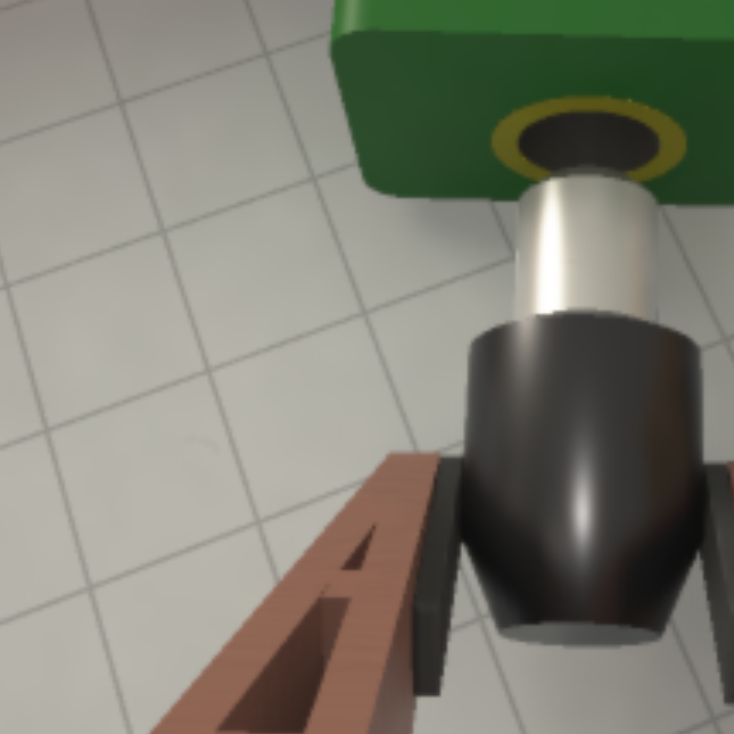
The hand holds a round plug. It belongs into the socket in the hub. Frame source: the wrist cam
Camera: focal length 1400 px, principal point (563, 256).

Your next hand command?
It's lined up and straight, so push it straight in.
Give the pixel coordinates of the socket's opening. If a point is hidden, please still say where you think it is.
(588, 145)
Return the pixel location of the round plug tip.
(588, 187)
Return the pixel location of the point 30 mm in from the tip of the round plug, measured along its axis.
(581, 570)
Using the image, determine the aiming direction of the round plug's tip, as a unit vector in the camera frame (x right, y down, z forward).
[0.02, -0.92, 0.39]
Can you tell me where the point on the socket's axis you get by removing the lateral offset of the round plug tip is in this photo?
(588, 188)
